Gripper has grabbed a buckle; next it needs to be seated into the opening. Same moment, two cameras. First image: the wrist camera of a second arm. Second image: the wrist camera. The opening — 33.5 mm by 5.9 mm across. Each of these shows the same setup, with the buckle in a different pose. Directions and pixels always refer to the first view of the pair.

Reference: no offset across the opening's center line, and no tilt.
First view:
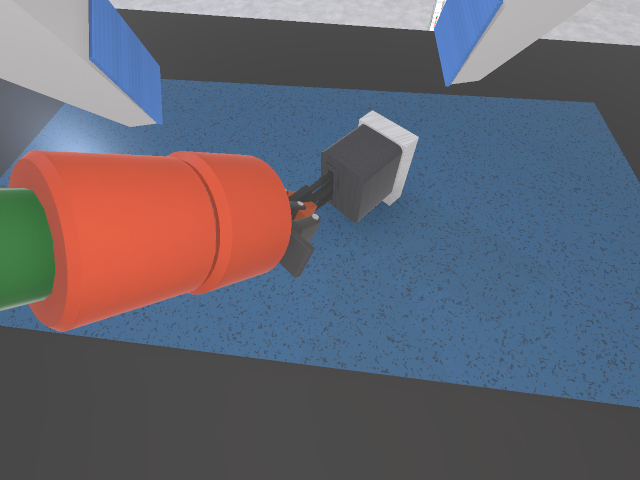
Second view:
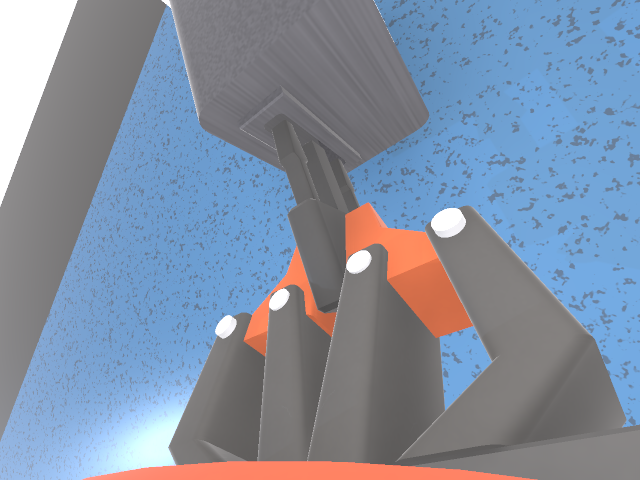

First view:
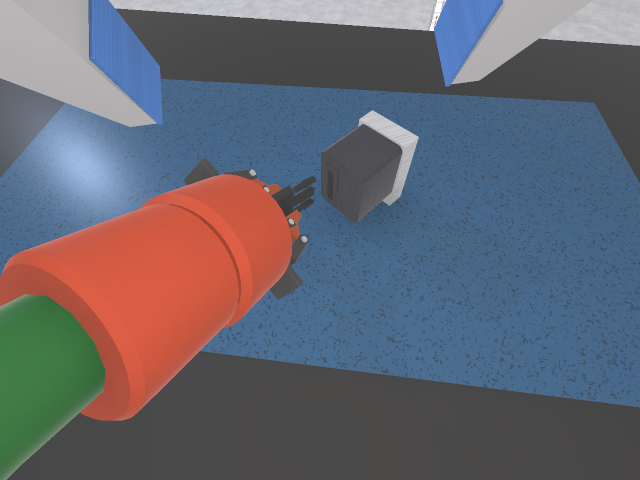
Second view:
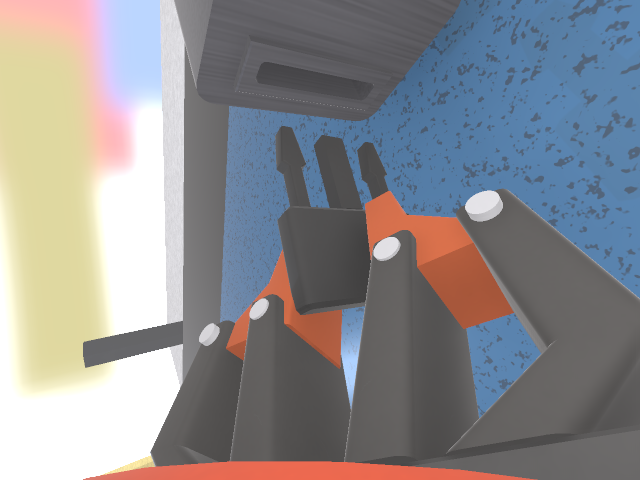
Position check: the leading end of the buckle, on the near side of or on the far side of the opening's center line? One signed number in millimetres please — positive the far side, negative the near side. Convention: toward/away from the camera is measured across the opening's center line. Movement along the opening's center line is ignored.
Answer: 6.3

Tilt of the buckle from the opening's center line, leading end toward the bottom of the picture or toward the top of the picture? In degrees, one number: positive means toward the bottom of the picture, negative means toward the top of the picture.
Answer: 5

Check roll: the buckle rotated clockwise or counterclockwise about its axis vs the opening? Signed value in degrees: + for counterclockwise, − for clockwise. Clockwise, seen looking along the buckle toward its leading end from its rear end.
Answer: -1

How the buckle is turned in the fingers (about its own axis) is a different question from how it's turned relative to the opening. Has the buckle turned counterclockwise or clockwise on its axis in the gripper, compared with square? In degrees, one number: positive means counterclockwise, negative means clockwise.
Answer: 28
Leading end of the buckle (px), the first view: (313, 190)
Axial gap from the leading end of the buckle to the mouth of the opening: 11.2 mm
